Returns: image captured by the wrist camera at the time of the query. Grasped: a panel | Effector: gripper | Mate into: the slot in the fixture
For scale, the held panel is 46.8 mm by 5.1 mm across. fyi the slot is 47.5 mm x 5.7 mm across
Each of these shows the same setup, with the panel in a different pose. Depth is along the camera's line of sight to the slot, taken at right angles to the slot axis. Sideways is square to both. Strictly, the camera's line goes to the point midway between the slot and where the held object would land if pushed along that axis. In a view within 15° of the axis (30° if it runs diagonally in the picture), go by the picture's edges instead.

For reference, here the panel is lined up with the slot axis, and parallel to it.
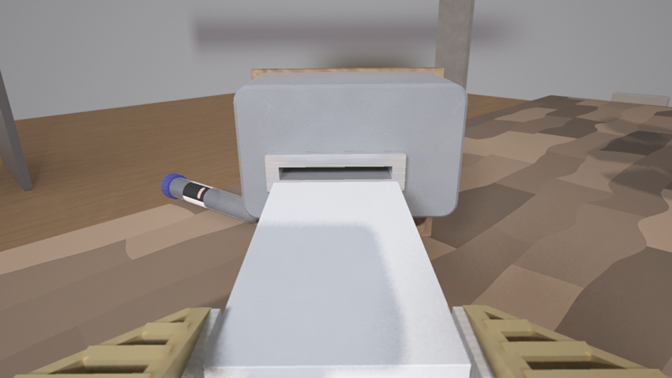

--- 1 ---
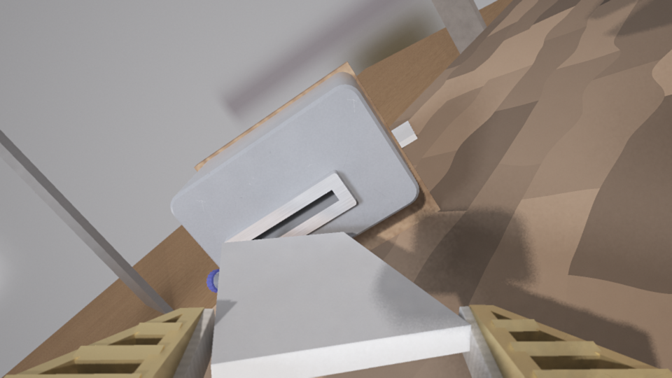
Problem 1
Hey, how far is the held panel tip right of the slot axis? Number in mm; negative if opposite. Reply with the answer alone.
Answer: 0.2

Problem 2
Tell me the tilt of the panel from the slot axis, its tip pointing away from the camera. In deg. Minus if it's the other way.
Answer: 18

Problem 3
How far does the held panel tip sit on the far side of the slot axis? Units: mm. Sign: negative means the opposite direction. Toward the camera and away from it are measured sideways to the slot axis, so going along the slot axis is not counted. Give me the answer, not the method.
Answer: 0.2

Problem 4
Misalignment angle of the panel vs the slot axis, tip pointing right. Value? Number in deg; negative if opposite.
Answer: -10

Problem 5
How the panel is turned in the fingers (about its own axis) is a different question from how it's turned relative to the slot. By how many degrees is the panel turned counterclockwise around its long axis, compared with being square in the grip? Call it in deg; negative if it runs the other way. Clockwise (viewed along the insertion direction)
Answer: 2

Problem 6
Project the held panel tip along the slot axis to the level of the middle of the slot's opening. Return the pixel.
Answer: (289, 224)

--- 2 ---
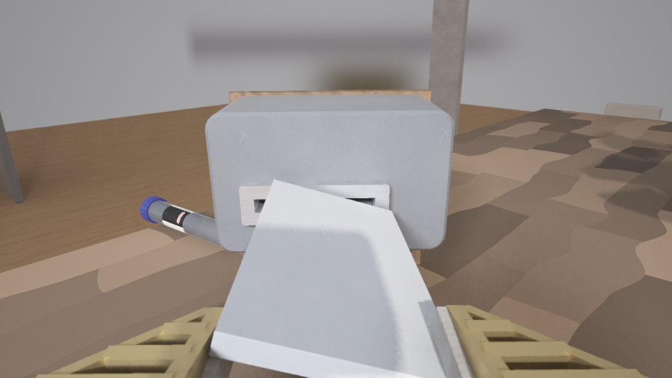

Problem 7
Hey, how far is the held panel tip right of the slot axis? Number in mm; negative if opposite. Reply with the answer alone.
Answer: 6.5

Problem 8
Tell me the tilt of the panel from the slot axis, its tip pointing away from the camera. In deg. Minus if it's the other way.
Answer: 3

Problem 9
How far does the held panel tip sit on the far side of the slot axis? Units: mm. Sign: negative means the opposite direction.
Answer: -3.2

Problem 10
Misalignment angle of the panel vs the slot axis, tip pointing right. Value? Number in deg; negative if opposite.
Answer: -1

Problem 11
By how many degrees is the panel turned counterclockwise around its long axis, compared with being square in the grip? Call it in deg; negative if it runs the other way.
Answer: -17

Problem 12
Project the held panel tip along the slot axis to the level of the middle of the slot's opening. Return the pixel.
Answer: (331, 198)

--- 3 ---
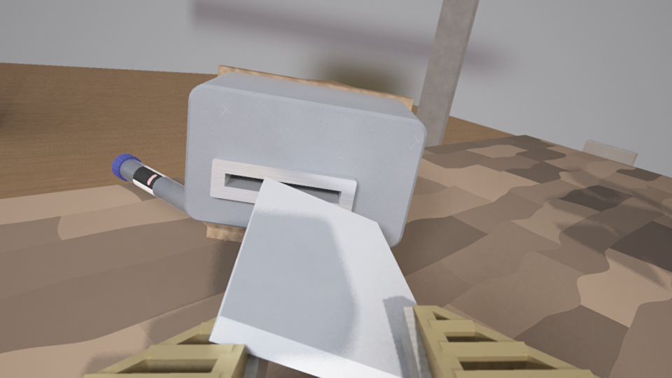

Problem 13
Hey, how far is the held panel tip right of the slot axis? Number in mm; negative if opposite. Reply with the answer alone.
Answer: 15.6

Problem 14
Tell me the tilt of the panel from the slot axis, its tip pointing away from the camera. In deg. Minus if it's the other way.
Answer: 6

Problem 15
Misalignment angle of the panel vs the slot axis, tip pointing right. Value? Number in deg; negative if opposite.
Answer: -3

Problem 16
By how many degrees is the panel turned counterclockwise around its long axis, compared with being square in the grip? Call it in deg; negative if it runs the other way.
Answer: -25

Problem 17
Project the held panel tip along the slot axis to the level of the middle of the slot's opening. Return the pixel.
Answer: (320, 194)

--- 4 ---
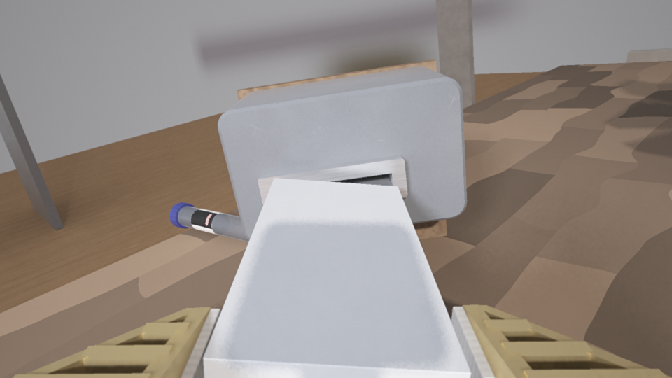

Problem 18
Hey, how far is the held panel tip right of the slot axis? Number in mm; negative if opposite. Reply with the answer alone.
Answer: 1.0

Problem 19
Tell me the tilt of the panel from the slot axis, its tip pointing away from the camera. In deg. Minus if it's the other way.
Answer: 0

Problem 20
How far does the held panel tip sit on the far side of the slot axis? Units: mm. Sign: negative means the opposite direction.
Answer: -2.8

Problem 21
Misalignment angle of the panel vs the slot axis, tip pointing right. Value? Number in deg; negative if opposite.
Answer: 0

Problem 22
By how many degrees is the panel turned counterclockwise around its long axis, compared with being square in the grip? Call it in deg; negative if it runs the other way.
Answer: -5

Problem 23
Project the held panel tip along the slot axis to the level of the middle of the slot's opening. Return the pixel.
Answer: (335, 181)

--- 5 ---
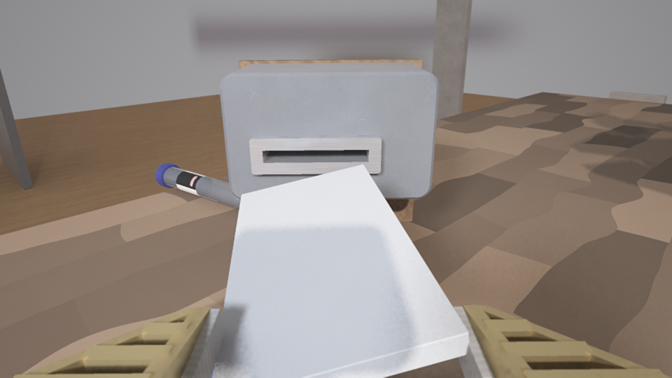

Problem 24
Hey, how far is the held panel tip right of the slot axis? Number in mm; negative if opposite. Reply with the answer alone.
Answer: -2.7

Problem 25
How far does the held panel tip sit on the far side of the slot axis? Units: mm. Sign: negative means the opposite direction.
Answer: 2.3

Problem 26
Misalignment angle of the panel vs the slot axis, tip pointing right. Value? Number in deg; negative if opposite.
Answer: -8

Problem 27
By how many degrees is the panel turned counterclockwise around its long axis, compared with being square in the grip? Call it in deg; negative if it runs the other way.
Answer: 11

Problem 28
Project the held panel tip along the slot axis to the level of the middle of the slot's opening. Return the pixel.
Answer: (309, 160)

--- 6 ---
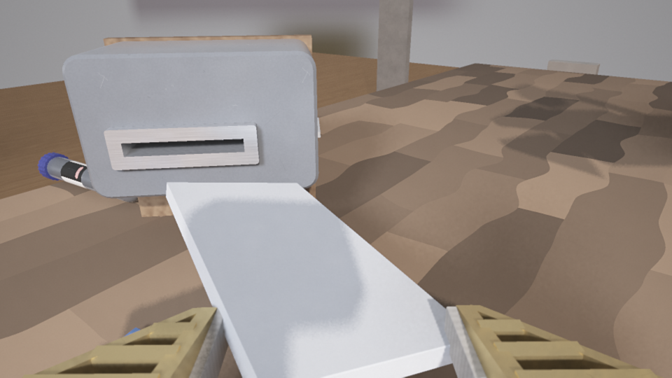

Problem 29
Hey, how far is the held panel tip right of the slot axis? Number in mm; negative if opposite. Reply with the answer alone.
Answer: 23.2

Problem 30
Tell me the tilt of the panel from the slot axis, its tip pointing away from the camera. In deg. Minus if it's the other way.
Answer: 11

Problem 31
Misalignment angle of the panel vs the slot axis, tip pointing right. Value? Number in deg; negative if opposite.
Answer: -19

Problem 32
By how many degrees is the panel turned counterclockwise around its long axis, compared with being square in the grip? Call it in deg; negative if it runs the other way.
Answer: -12

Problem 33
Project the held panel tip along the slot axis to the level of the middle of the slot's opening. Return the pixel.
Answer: (242, 162)

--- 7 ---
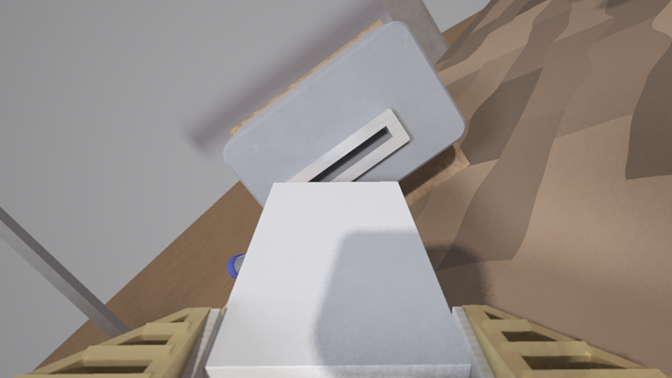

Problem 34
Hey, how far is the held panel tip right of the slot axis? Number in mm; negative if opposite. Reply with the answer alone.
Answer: -6.6

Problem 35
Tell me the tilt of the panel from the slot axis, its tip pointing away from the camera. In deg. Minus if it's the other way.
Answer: -2

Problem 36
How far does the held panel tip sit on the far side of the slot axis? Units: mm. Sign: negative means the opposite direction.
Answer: 1.9

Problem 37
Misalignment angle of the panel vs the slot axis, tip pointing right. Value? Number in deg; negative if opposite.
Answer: 6

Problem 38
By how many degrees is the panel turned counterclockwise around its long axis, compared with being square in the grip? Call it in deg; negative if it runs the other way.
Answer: 0

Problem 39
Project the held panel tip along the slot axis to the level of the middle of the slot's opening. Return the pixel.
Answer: (331, 173)
